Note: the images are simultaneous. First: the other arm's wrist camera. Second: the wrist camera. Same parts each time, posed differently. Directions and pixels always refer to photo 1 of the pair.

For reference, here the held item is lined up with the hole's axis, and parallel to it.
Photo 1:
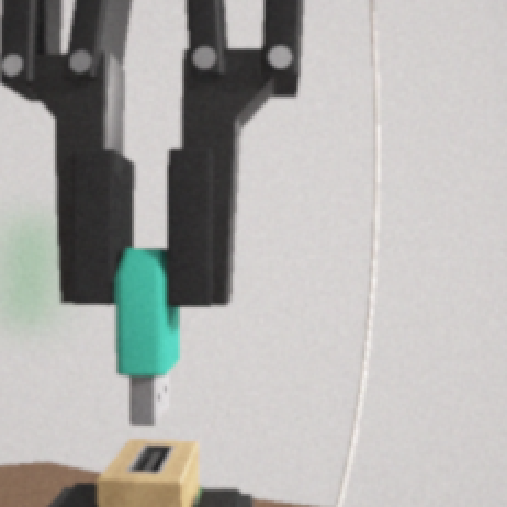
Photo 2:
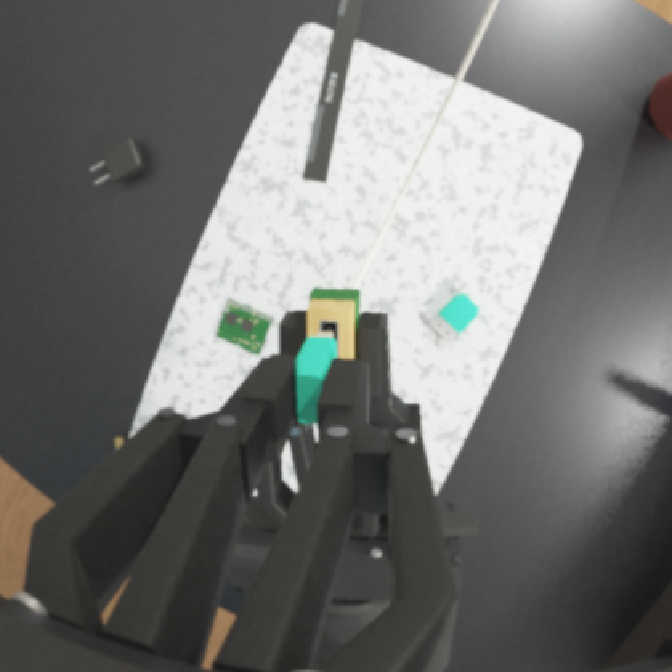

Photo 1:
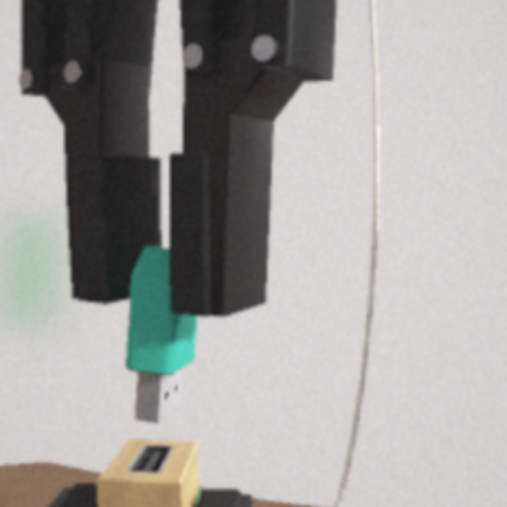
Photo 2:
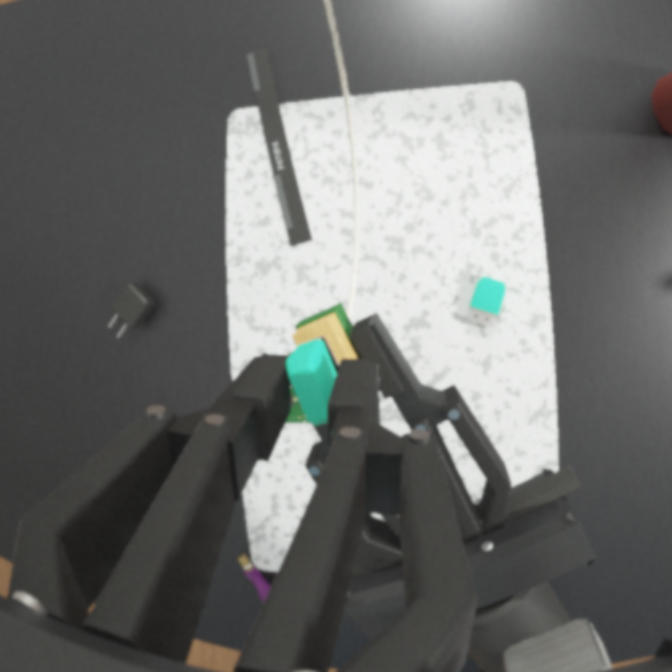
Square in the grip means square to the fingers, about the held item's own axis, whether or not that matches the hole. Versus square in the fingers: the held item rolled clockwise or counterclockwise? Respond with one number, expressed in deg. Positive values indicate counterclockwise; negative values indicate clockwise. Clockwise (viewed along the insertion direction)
21.6
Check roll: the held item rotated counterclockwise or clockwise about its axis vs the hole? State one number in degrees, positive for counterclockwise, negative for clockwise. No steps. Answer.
-5.7
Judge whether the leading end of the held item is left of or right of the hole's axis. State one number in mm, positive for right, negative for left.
1.6
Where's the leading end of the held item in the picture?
(158, 412)

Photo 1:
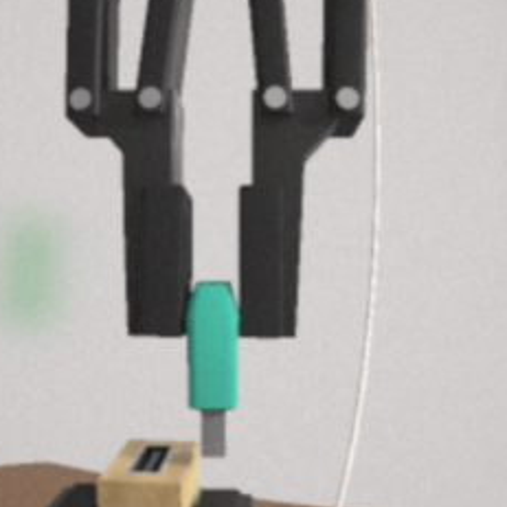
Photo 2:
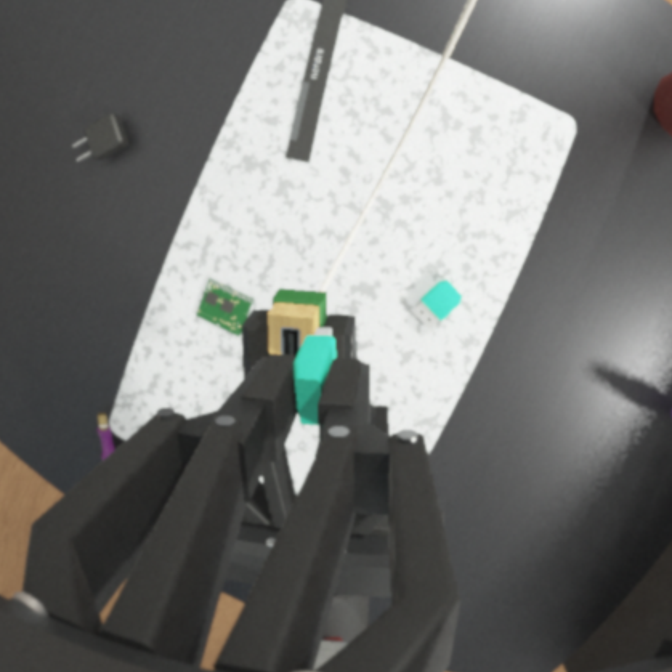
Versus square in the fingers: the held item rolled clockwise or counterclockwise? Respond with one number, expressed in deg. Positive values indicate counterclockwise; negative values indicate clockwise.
2.2
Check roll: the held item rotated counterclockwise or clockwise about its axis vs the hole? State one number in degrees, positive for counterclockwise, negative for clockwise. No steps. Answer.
3.8
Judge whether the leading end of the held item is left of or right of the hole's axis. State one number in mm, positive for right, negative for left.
13.7
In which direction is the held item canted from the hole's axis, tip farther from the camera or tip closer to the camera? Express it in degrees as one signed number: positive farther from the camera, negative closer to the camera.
0.0
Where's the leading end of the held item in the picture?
(214, 445)

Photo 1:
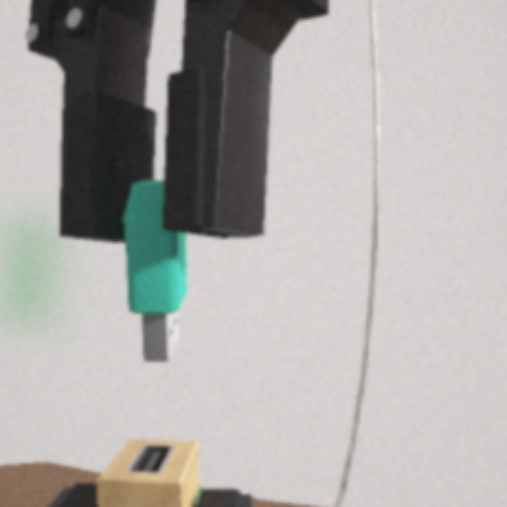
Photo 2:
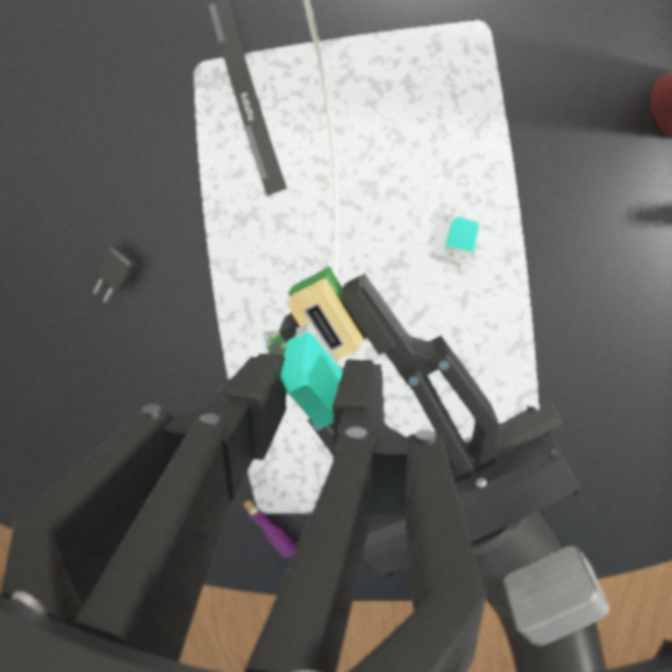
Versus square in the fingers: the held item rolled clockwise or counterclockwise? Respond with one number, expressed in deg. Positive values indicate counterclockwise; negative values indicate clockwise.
31.3
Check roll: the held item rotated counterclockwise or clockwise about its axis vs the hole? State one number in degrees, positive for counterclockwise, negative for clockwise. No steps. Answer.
1.8
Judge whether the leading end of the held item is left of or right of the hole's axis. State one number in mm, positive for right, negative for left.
2.6
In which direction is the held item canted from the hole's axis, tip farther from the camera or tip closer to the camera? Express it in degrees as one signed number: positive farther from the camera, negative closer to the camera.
8.3
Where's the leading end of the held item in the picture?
(162, 348)

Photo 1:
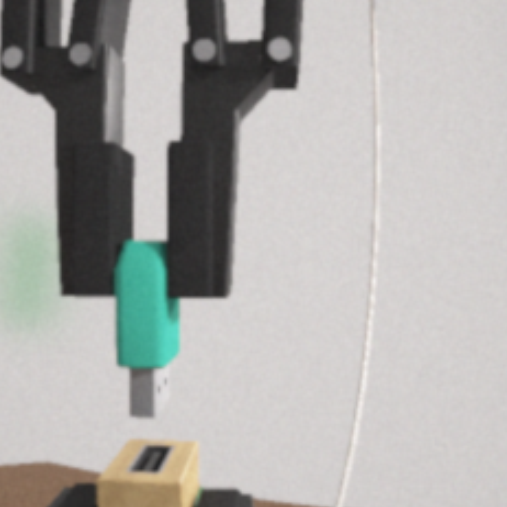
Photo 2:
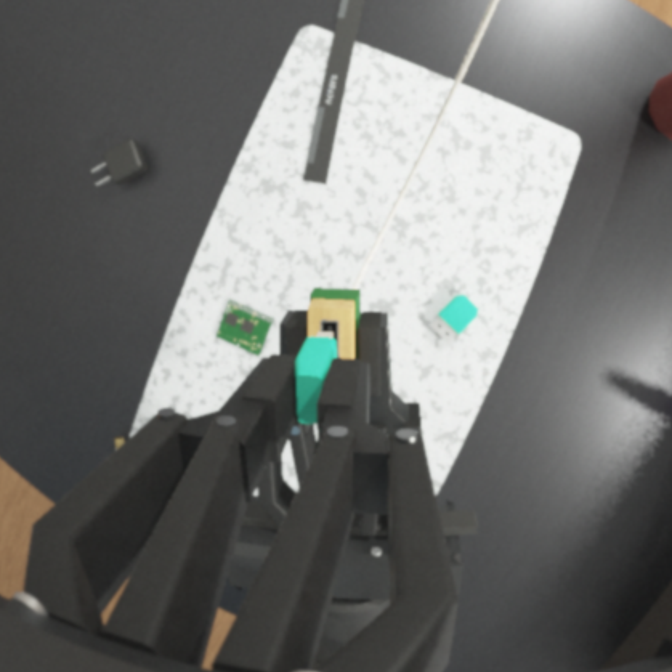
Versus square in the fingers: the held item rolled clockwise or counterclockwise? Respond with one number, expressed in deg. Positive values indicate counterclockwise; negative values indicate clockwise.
0.0
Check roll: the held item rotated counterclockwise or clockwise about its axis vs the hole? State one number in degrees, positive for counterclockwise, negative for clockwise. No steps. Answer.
0.0
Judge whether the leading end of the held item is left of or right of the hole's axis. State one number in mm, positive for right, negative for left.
0.0
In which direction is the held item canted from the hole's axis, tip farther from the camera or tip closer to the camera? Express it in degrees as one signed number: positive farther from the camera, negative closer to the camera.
0.3
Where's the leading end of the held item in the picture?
(150, 407)

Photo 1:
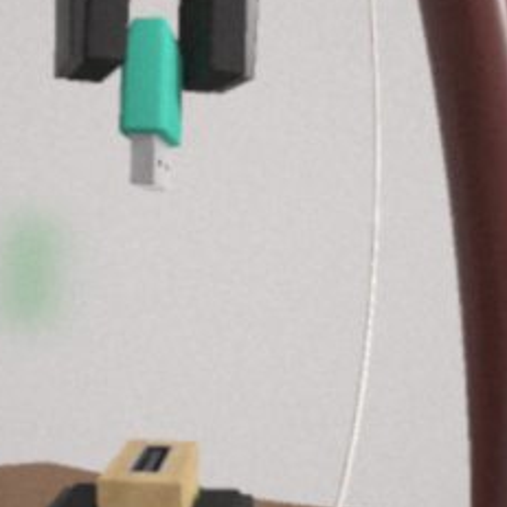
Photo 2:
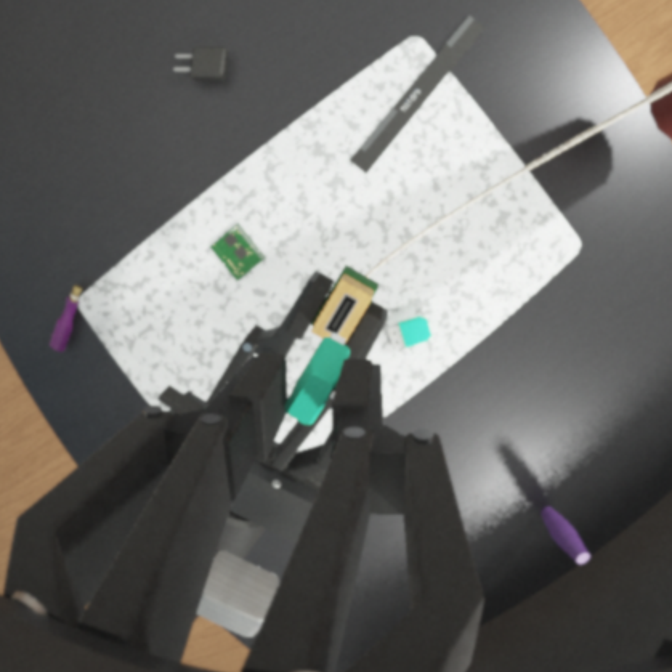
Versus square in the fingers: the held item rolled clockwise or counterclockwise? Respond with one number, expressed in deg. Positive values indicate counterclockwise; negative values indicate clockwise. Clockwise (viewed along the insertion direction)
-29.3
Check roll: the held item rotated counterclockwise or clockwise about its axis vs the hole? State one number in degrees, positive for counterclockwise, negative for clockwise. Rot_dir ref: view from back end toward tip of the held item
-0.4
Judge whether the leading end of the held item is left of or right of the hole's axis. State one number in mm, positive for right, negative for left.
0.2
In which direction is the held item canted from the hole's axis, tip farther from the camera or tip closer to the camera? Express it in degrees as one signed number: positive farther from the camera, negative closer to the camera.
0.0
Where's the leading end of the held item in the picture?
(150, 188)
